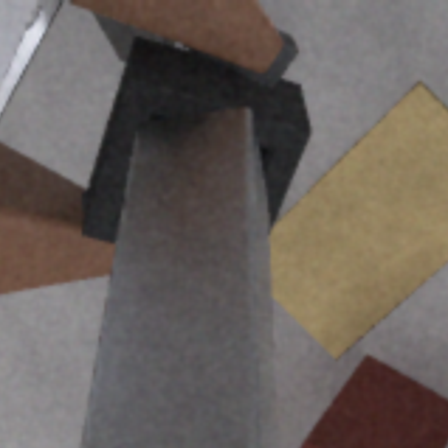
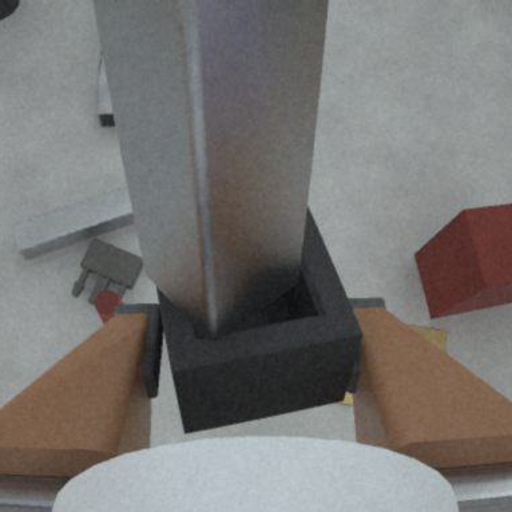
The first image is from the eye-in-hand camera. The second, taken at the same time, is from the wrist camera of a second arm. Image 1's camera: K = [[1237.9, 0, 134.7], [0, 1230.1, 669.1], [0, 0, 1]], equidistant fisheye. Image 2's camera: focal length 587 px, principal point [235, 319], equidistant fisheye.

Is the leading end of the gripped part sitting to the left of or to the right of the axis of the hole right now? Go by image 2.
left

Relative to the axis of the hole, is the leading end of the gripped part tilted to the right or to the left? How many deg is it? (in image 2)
0°

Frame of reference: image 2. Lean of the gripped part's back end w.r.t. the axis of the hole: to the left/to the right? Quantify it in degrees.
0°

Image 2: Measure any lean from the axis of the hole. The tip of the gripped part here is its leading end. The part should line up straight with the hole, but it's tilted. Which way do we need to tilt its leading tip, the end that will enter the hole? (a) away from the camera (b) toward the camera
b

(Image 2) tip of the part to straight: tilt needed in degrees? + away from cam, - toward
-2°

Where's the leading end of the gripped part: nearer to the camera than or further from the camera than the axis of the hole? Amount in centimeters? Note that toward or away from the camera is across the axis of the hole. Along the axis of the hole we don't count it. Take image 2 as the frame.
nearer, 0.1 cm

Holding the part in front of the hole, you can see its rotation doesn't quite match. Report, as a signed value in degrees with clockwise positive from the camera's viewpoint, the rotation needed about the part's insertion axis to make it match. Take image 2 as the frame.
+28 degrees

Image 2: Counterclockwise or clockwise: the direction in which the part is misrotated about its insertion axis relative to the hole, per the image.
counterclockwise
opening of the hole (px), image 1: [193, 184]
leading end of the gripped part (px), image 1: [203, 165]
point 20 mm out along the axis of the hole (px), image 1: [195, 236]
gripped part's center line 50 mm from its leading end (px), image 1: [195, 307]
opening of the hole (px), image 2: [247, 276]
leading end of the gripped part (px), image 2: [221, 275]
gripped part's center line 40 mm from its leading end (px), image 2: [211, 79]
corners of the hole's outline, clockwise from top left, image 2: [181, 245], [287, 228], [319, 311], [201, 333]
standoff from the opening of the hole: 0.1 cm
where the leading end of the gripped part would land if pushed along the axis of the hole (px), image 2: [221, 280]
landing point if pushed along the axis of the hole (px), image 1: [203, 162]

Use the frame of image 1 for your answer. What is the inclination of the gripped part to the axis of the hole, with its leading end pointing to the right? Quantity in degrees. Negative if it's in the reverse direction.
2

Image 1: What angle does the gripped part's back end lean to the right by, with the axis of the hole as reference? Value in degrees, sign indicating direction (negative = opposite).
-2
